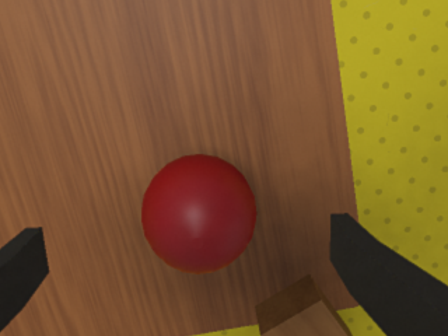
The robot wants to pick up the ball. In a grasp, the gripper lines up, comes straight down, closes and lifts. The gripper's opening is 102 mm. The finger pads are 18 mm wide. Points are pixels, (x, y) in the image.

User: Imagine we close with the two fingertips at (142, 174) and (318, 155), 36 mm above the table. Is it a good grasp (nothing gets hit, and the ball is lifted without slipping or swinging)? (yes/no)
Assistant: no
